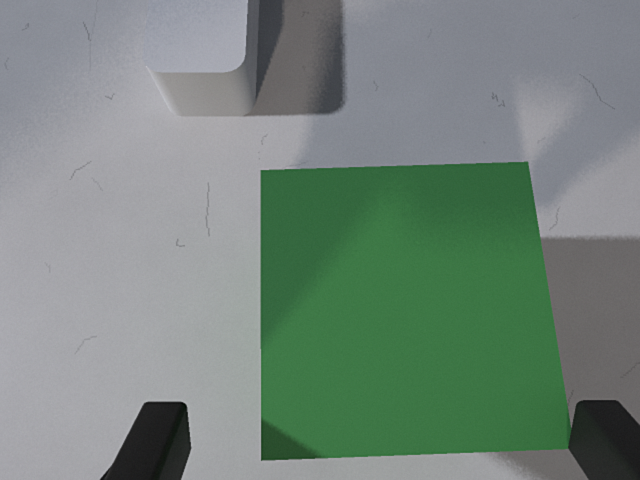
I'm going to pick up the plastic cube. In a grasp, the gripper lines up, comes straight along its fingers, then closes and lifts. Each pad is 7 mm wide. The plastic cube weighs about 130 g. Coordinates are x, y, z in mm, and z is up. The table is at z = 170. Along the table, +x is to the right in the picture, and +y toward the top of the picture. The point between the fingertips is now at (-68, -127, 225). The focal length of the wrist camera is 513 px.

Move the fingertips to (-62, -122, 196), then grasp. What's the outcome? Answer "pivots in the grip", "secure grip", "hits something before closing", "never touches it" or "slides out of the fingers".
secure grip

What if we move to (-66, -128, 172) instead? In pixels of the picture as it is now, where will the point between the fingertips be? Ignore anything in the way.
(365, 412)

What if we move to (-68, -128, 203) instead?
(368, 422)
